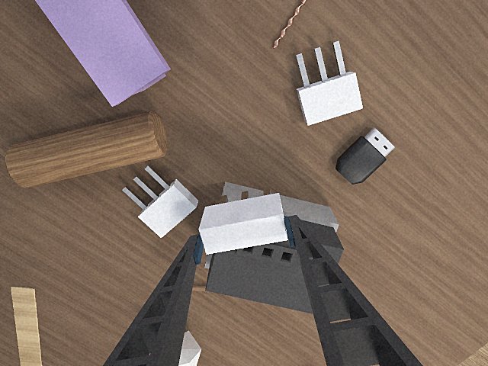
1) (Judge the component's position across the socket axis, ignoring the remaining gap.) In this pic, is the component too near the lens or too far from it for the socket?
Too near

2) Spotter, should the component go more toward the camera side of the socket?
No

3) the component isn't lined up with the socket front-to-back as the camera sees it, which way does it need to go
back, away from the camera

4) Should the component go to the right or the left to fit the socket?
It should go to the right.

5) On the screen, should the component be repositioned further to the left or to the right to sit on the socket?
It should be repositioned further to the right.

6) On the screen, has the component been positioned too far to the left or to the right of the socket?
It has been positioned too far to the left.

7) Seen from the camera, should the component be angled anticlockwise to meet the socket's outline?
No

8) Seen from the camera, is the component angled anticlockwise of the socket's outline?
Yes
